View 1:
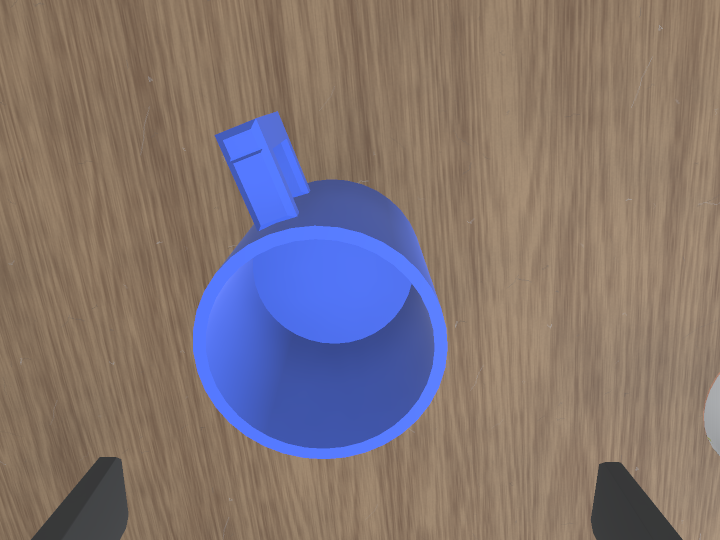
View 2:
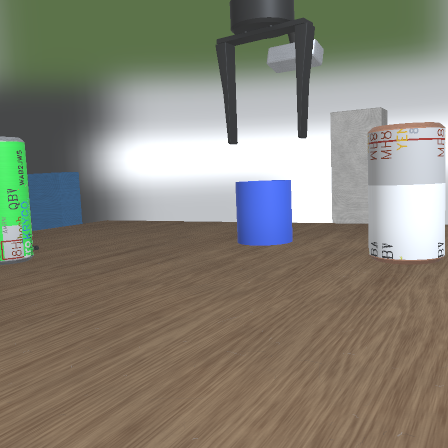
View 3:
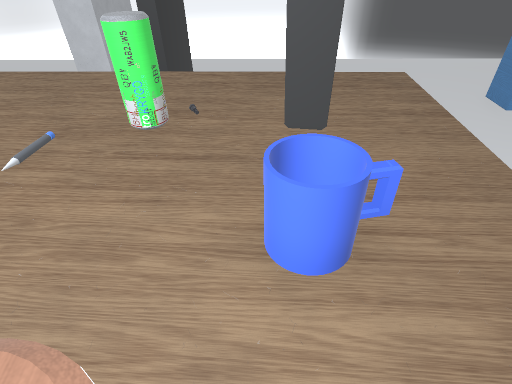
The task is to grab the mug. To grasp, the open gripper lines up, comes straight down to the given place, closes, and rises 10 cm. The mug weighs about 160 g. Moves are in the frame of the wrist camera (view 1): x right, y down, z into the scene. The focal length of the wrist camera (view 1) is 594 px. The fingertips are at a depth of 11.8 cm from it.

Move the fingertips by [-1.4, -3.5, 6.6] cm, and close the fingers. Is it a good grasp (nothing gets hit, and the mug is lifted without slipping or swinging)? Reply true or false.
true
